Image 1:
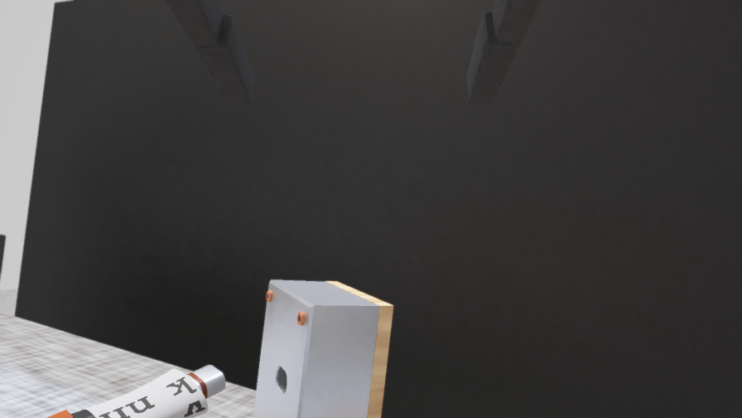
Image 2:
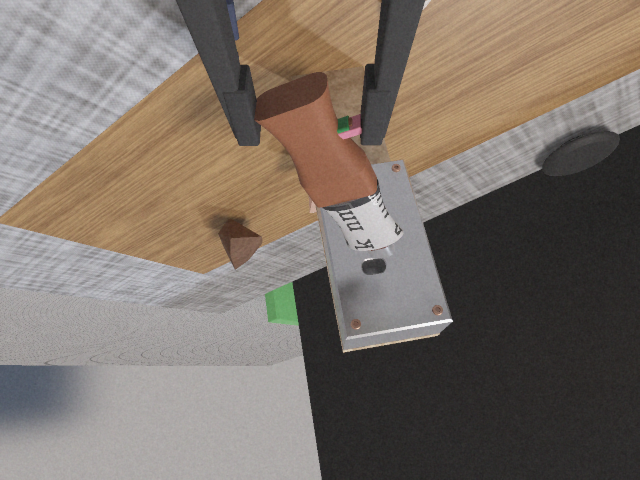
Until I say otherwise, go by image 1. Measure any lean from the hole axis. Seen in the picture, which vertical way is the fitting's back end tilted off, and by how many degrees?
Down, 20°

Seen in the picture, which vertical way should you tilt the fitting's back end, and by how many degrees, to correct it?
Up, 20°

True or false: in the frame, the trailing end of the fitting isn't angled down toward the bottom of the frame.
False

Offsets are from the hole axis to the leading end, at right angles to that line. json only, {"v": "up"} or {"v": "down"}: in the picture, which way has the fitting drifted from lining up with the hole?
{"v": "up"}

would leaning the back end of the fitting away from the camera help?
yes

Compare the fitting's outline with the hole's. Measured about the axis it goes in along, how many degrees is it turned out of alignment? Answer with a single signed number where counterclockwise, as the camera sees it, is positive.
-10 degrees

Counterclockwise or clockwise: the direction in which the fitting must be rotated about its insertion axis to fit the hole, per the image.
counterclockwise

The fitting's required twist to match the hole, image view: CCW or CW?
CCW
